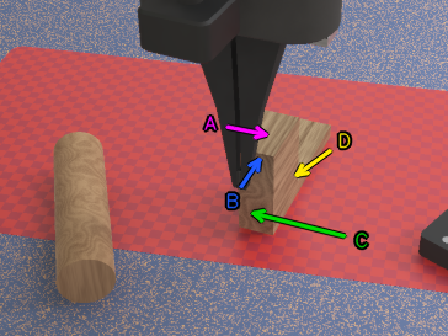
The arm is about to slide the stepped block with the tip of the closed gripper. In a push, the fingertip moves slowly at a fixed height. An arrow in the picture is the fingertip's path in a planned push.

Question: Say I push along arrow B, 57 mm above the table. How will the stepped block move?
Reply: It slides along with almost no turn.
